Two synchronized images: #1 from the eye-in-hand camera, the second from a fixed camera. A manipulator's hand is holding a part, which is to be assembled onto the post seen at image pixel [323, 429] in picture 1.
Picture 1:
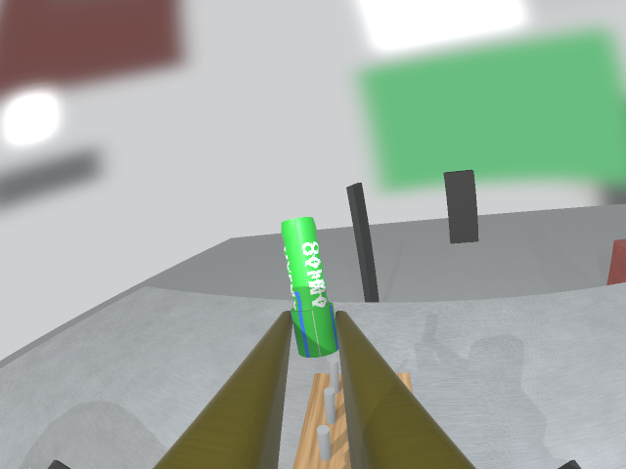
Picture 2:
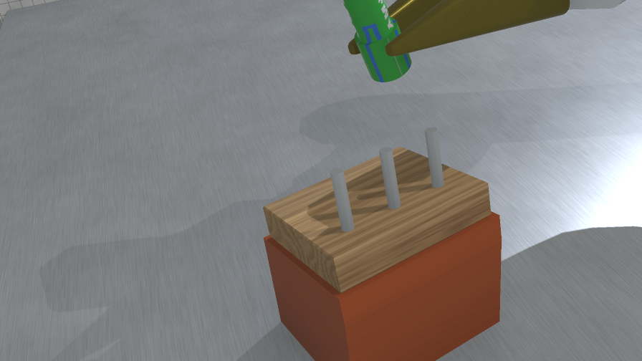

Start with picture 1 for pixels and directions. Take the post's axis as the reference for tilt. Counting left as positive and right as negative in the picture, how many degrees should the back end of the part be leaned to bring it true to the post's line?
-5°
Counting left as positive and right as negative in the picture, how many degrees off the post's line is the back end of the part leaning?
5°
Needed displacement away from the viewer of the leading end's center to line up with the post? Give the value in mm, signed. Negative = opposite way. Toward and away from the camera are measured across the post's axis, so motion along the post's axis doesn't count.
-16
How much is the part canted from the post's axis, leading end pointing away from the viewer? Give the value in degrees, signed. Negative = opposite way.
-21
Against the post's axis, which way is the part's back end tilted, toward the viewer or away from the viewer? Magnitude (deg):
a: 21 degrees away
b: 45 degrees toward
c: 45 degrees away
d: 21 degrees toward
a
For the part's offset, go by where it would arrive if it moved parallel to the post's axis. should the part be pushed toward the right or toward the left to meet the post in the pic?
toward the left
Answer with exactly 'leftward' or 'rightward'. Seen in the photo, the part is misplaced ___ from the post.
rightward
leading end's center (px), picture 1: [319, 350]
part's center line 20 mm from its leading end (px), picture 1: [310, 299]
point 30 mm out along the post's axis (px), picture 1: [318, 381]
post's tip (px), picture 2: [430, 129]
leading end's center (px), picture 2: [390, 68]
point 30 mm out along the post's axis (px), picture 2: [421, 57]
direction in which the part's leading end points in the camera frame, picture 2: [0.38, 0.66, 0.65]
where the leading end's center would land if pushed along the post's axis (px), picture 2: [402, 144]
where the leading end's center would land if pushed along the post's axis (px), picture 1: [323, 401]
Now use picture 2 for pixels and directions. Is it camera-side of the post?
Yes.
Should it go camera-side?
No.
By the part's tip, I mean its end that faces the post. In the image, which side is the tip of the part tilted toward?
Right
